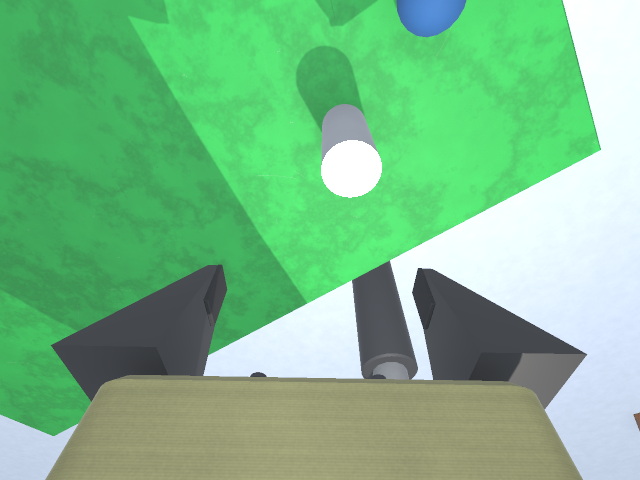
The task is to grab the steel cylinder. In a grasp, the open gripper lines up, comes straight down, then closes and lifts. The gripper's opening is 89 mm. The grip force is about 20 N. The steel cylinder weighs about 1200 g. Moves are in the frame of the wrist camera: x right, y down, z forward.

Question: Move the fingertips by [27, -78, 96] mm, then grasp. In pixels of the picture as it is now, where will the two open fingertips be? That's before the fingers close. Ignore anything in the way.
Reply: [297, 160] and [413, 162]

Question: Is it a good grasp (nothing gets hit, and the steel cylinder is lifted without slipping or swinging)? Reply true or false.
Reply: true

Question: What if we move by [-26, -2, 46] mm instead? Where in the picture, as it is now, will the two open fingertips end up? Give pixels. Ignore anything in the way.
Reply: [203, 264] and [349, 267]

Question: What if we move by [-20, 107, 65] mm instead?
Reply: [223, 426] and [356, 429]

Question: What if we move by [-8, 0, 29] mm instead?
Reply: [225, 271] and [384, 273]

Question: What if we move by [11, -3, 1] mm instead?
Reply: [248, 270] and [436, 273]

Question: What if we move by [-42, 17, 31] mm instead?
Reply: [167, 301] and [325, 303]

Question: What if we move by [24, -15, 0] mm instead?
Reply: [275, 244] and [464, 247]

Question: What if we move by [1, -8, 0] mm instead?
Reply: [227, 260] and [416, 264]

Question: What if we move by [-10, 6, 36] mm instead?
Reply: [225, 281] and [379, 283]
